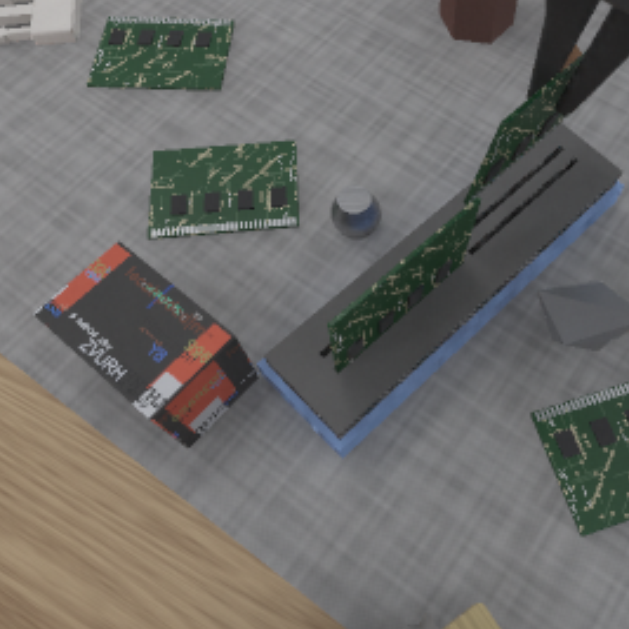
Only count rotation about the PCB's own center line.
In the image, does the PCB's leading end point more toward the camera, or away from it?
away
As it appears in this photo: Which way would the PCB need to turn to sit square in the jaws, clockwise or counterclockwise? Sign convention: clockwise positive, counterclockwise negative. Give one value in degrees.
-30
